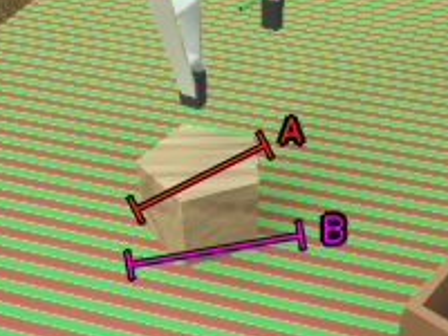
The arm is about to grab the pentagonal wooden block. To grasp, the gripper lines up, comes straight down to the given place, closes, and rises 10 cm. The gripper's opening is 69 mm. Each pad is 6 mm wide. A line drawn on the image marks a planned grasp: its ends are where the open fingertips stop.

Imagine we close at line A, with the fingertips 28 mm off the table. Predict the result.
It's held firmly, and lifts cleanly.
